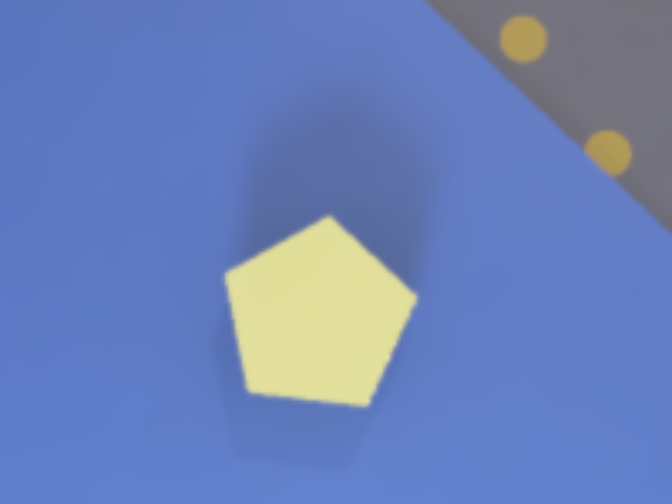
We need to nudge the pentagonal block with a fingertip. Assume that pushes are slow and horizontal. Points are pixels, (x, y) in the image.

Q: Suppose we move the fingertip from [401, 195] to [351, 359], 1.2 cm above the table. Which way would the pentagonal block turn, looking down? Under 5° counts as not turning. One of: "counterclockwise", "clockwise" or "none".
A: clockwise
